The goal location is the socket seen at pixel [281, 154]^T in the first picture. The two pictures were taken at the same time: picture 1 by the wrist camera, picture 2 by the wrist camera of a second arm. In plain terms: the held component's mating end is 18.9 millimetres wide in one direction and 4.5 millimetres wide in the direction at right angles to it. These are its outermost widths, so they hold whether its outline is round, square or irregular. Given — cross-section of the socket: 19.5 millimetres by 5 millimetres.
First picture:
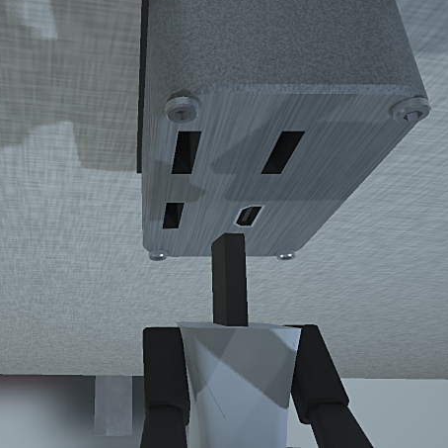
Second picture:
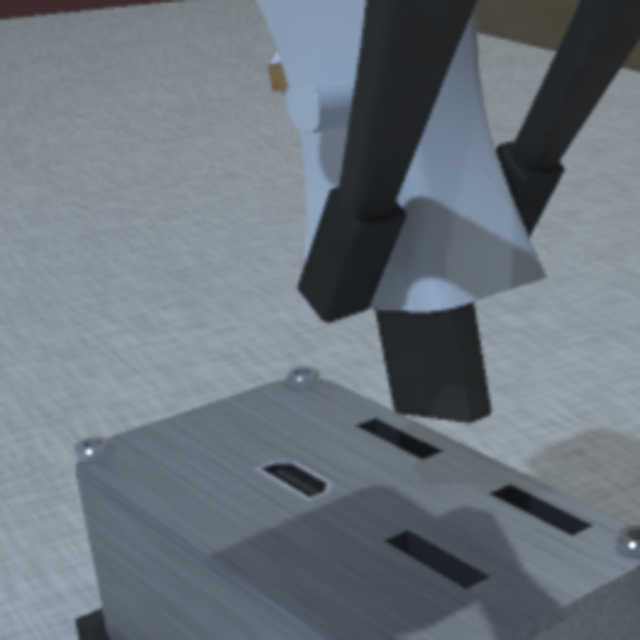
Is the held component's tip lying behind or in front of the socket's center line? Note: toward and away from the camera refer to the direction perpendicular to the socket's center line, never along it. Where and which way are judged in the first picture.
Behind
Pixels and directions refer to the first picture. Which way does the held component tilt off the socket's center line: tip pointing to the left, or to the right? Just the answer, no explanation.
Right
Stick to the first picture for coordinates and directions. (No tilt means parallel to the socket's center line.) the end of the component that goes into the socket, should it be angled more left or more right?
left
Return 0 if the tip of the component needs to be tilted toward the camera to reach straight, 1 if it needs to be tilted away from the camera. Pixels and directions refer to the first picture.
1
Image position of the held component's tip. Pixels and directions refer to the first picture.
(226,238)
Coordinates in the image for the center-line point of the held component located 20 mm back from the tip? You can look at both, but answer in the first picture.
(229,327)
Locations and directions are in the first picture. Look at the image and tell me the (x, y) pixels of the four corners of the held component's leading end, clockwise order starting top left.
(211,242), (224,233), (243,233), (228,243)
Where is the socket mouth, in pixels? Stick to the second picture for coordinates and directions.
(435,558)
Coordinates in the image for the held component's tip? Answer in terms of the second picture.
(442,414)
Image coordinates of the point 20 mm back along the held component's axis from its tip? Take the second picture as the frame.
(419,287)
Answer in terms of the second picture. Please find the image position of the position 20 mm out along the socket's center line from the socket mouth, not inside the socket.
(430,439)
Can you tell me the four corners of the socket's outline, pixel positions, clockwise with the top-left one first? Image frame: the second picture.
(383,540), (407,529), (491,577), (466,589)
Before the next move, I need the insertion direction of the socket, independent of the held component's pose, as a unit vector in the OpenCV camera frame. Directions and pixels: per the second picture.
[0.02, 0.86, 0.51]
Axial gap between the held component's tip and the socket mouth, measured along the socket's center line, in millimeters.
16.1 mm
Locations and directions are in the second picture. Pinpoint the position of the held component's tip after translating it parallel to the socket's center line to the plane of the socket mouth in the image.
(445,505)
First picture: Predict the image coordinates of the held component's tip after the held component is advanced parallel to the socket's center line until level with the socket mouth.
(220,177)
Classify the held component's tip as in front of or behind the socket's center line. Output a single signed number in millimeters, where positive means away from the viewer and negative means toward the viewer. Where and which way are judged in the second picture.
16.6
